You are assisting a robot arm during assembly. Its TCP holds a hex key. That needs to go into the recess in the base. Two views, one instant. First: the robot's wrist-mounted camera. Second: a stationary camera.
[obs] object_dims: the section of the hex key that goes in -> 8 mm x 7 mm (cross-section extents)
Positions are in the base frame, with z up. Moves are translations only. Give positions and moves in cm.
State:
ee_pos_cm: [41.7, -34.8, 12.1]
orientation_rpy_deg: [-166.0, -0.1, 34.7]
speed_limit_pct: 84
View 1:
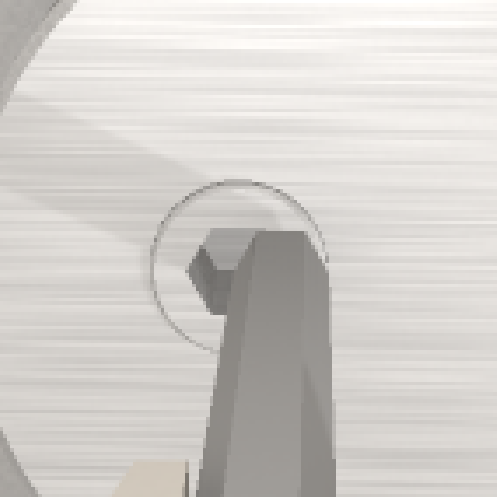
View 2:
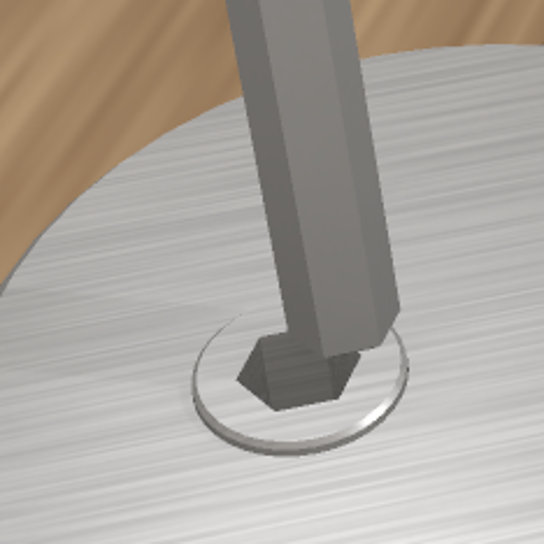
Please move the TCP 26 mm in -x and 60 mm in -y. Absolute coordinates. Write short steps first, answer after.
Now at [41.7, -34.8, 12.1]
Move by [-2.6, -6.0, 0.0]
x: 41.7 - 2.6 = 39.1
y: -34.8 - 6.0 = -40.8
z: 12.1 + 0.0 = 12.1
So: [39.1, -40.8, 12.1]
